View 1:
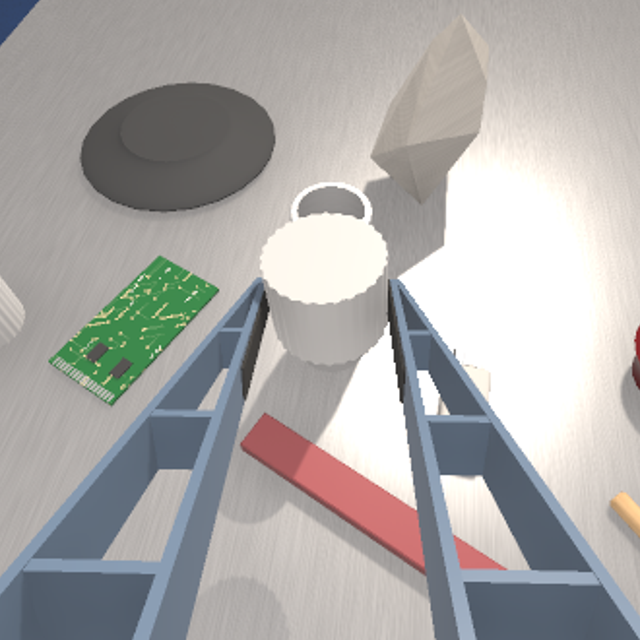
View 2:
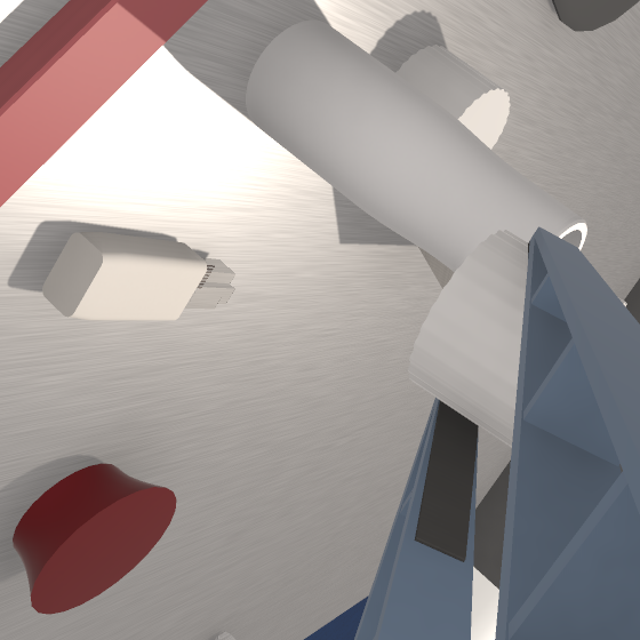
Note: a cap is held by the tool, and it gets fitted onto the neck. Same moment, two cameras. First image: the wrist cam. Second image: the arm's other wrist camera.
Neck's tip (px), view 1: (331, 210)
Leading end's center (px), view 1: (330, 317)
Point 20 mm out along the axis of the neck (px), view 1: (330, 162)
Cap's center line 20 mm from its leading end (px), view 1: (324, 267)
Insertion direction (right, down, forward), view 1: [0.01, 0.59, 0.81]
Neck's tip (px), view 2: (550, 271)
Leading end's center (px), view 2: (461, 307)
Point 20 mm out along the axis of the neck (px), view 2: (622, 325)
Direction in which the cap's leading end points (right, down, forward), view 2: [-0.83, -0.52, 0.21]
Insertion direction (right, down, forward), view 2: [-0.75, -0.60, 0.27]
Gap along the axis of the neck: 2 mm
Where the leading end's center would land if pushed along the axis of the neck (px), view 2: (453, 300)
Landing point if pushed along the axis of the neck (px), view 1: (330, 321)
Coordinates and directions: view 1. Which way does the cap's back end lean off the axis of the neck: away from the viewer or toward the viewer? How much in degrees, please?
Away, 6°
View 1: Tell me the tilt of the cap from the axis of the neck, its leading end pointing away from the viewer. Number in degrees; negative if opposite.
-6
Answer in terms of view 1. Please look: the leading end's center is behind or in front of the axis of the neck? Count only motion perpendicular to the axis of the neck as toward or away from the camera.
In front
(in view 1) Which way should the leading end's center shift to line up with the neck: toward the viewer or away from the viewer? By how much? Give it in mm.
Away, 43 mm
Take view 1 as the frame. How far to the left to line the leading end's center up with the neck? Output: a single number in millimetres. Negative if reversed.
0
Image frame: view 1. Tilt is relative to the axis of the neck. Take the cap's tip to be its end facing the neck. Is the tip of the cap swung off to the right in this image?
Yes.
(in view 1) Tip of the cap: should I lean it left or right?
Left.
